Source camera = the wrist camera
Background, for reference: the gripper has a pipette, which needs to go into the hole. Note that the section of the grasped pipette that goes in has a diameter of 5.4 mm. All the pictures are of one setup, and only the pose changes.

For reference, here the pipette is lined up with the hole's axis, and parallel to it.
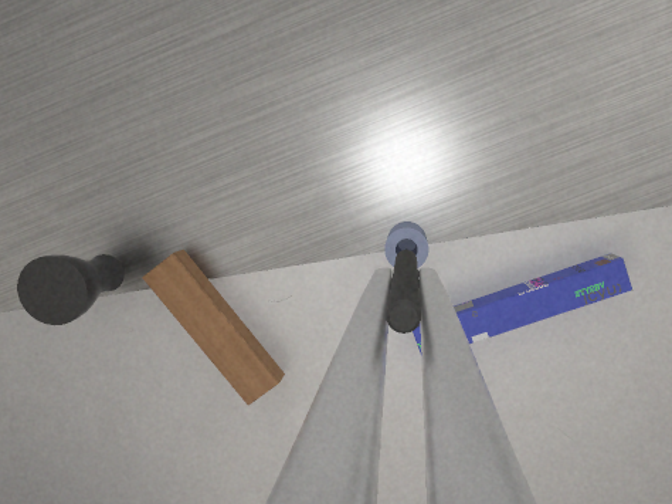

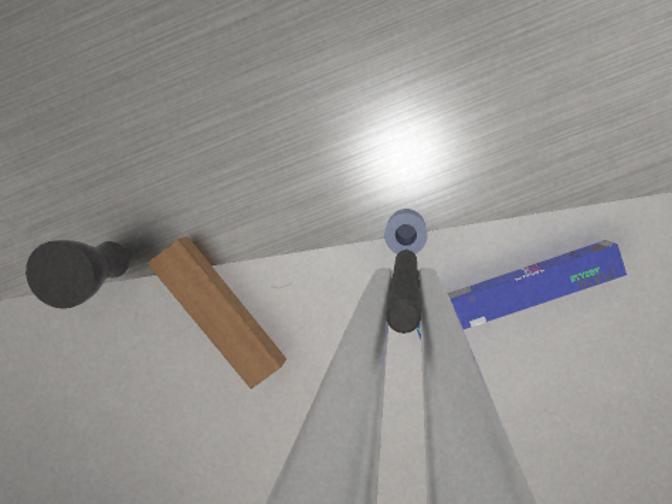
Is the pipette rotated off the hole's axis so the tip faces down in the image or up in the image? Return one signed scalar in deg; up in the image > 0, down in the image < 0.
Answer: 0

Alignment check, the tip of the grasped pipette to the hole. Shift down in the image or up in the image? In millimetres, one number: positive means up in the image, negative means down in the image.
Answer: 6.2
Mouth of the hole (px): [405, 234]
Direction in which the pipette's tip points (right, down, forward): [0.02, -0.12, 0.99]

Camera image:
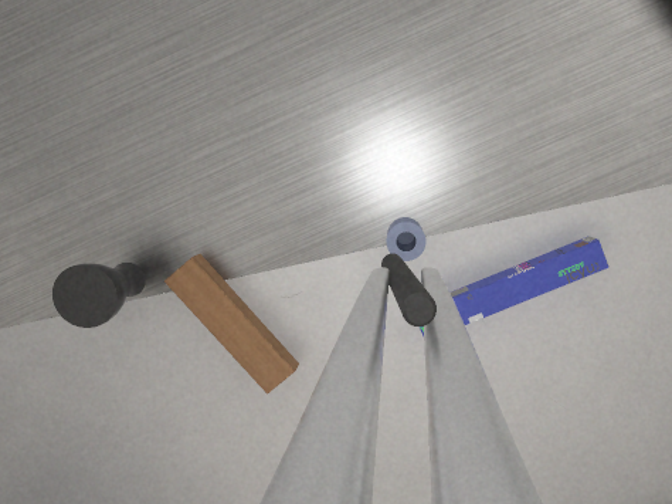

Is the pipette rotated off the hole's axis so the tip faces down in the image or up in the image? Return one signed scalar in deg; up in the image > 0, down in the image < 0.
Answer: -2

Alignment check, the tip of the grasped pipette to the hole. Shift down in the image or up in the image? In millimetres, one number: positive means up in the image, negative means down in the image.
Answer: 2.8
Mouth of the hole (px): [406, 241]
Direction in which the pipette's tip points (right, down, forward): [-0.12, -0.08, 0.99]

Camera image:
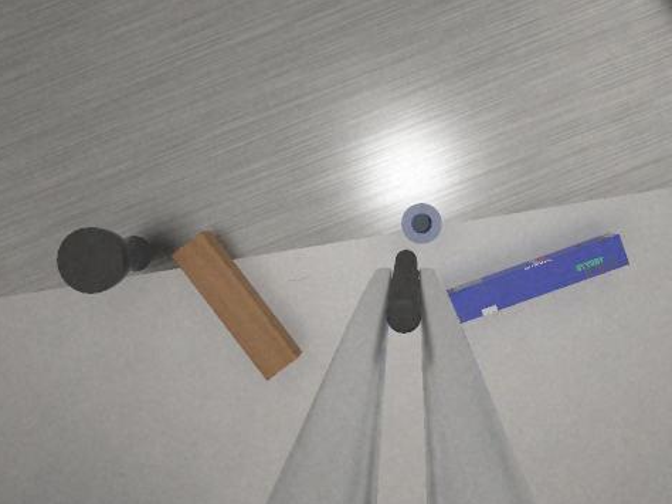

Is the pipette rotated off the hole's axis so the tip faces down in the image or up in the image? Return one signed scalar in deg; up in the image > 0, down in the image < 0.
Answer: 5

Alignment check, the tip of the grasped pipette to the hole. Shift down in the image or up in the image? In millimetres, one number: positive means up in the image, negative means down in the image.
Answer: 12.0
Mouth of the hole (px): [421, 223]
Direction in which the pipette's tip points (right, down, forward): [0.02, -0.12, 0.99]

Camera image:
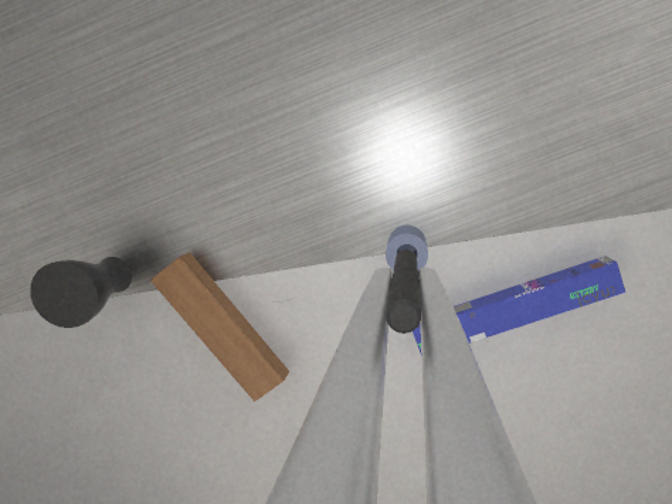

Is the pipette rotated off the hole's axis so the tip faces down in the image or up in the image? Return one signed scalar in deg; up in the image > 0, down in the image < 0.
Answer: -2

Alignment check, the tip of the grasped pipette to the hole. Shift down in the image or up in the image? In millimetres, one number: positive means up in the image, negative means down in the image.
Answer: -3.8
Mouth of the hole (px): [406, 254]
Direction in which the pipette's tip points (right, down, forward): [0.02, -0.12, 0.99]

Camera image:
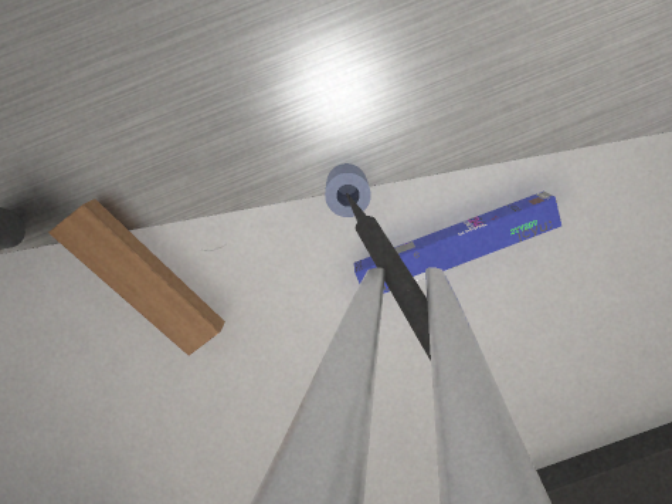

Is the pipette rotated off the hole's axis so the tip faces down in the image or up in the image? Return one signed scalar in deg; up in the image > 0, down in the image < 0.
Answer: 19

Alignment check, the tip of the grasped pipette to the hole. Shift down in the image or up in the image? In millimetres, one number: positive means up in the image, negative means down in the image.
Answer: -2.6
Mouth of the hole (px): [348, 195]
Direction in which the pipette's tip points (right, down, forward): [-0.40, -0.56, 0.72]

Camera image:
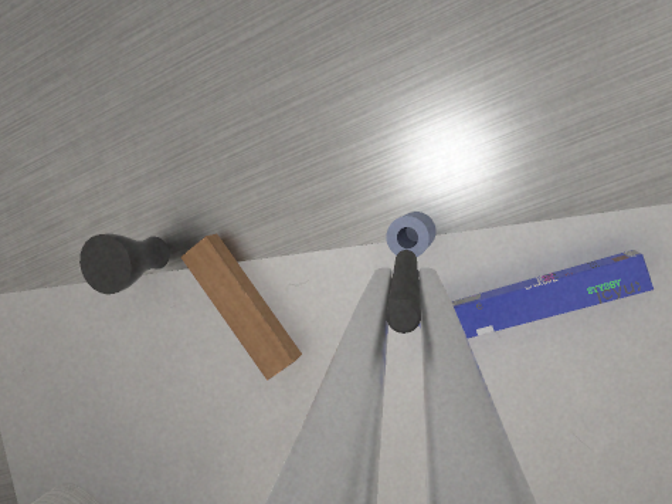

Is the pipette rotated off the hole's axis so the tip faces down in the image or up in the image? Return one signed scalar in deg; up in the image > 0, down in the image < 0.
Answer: 1

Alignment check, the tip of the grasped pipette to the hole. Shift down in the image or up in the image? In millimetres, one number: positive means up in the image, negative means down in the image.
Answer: 5.2
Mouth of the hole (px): [407, 237]
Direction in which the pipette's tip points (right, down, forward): [0.02, -0.12, 0.99]

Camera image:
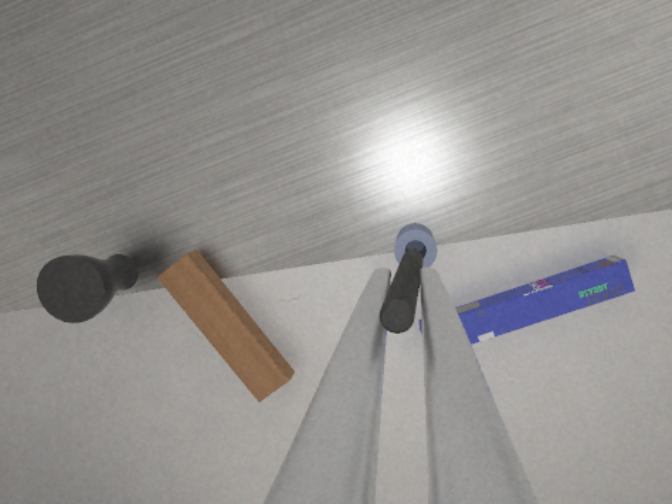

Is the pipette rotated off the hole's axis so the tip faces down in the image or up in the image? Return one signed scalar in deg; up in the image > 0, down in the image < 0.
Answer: 0

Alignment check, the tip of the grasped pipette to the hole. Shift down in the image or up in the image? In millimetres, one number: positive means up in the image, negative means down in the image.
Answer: -1.7
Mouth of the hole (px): [415, 250]
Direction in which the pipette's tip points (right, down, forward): [0.09, -0.12, 0.99]
